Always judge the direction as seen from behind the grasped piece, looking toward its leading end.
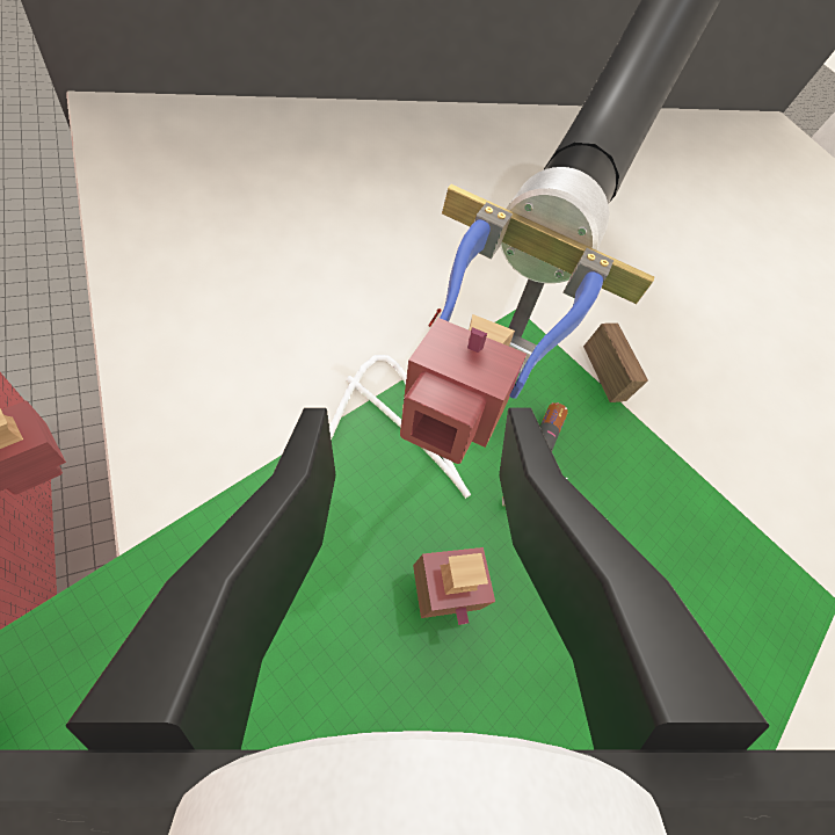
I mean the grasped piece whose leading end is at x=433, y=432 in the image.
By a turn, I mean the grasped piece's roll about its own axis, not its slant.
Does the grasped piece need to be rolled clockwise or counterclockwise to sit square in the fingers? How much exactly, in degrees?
5 degrees counterclockwise
